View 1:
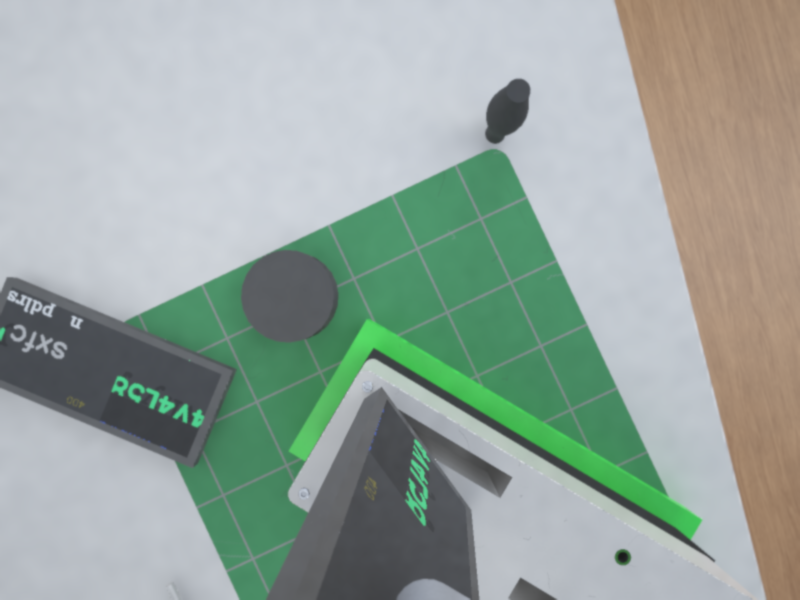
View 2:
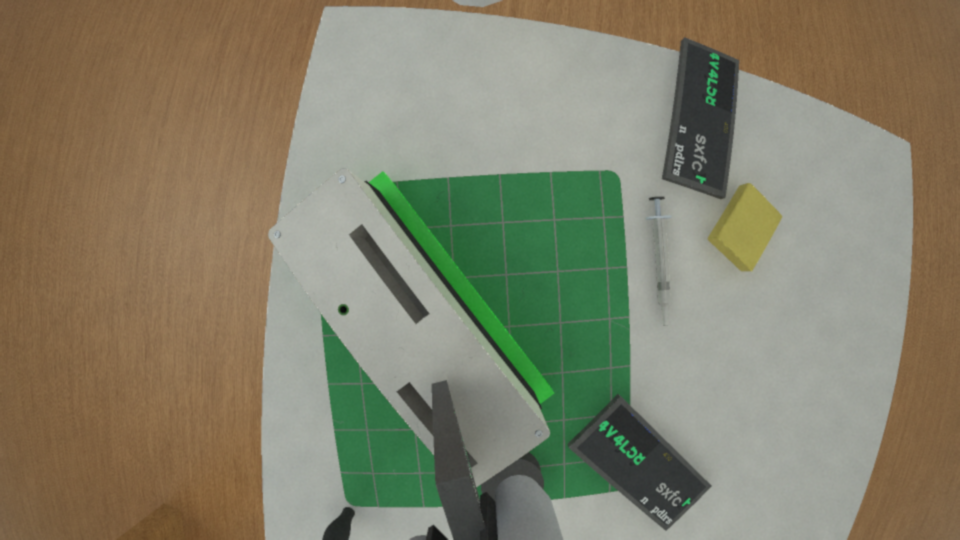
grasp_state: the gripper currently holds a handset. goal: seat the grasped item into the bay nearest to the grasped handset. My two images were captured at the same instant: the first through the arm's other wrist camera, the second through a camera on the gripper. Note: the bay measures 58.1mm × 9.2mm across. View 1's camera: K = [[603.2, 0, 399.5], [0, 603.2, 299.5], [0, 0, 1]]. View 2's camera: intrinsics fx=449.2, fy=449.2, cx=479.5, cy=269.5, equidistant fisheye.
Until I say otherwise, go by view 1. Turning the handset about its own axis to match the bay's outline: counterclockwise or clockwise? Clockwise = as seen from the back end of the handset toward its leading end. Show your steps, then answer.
Across its leading end, its midline runs from [409, 460] to [426, 448]
Matched to the bay, that would run from [412, 463] to [423, 445]
So it's rolled about 24° clockwise
Final answer: Counterclockwise

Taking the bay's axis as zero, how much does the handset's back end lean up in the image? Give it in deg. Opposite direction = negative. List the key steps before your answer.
Leading end at [417, 454]
50 mm back along its center line: [409, 517]
If it were straight, that would be at [421, 497]
The difference has a component of 20.2 px down in the image
At about 3.47 px/mm, that's 20.2 / 3.47 = 5.8 mm
Its back end leans asin(5.8 / 50) = 7° that way, so its leading end points up in the image
Final answer: -7

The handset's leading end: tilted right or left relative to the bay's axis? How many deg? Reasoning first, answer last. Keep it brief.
Leading end at [417, 454]
50 mm back along its center line: [409, 517]
If it were straight, that would be at [421, 497]
The difference has a component of 12.0 px left
At about 3.47 px/mm, that's 12.0 / 3.47 = 3.5 mm
Its back end leans asin(3.5 / 50) = 4° that way, so its leading end points right
Final answer: Right, 4°

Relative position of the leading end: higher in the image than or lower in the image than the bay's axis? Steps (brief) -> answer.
Leading end at [417, 454], bay at [439, 448]
Gap along the axis ≈ 2.1 mm
Pushed straight in, it lands at [417, 452]
Its miss has a component of 4.8 px down in the image
Scale that way ≈ 2.67 px/mm
Offset = 4.8 / 2.67 = 1.8 mm
Final answer: Lower
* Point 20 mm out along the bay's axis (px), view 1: [443, 462]
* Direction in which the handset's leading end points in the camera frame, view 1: [0.08, -0.11, 0.99]
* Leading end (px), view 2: [453, 432]
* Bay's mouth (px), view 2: [437, 428]
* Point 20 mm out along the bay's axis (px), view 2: [434, 442]
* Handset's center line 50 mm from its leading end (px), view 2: [459, 465]
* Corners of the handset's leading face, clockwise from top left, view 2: [431, 383], [446, 379], [473, 478], [459, 482]
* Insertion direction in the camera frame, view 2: [0.00, -0.01, 1.00]
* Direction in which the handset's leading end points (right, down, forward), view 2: [-0.11, 0.08, 0.99]
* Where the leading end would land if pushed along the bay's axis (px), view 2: [453, 431]
